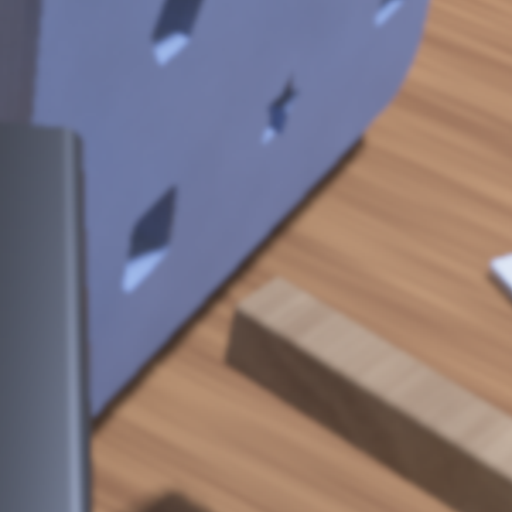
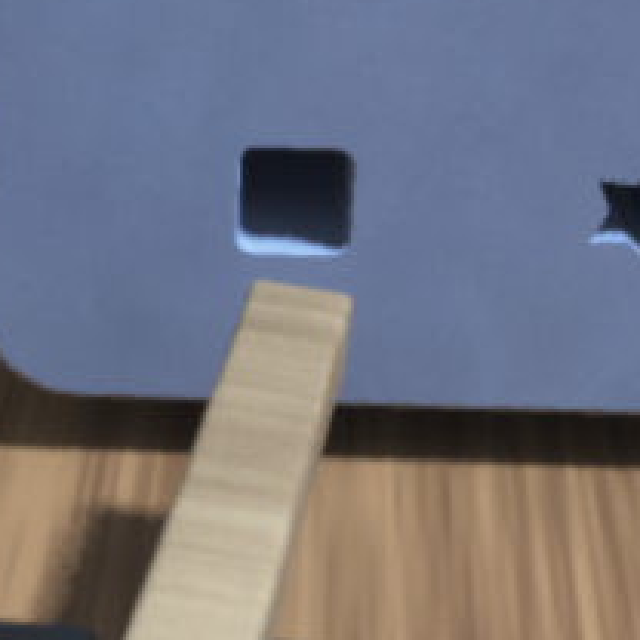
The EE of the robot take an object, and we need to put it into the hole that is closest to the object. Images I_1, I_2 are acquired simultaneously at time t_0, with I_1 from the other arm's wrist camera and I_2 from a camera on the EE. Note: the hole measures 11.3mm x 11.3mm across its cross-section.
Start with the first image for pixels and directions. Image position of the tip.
(251, 320)
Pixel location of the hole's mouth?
(151, 237)
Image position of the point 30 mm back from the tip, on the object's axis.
(448, 443)
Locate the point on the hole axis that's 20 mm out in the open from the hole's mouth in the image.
(288, 301)
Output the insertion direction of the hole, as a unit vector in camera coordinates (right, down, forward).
[-0.82, -0.37, 0.43]
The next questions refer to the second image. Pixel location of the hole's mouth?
(294, 202)
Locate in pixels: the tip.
(296, 332)
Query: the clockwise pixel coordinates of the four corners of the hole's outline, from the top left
(240, 147), (353, 151), (347, 254), (237, 250)
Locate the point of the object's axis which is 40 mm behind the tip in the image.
(218, 585)
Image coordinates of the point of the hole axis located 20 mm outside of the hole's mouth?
(294, 301)
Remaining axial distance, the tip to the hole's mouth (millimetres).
15.4 mm
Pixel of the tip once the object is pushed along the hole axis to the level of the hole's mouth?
(296, 255)
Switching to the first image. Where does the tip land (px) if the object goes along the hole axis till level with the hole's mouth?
(148, 271)
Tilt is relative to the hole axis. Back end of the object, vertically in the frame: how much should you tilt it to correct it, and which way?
6°, up
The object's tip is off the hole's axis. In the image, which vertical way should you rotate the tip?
Down
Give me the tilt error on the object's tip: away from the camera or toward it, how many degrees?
Away from the camera, 6°
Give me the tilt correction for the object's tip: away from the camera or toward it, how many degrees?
Toward the camera, 6°
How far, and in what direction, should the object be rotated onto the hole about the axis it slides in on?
4 degrees counterclockwise
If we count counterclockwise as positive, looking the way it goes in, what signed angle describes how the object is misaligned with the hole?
-4°
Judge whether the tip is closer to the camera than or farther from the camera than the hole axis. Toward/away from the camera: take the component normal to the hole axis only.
Farther
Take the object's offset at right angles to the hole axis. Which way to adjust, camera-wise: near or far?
Near.
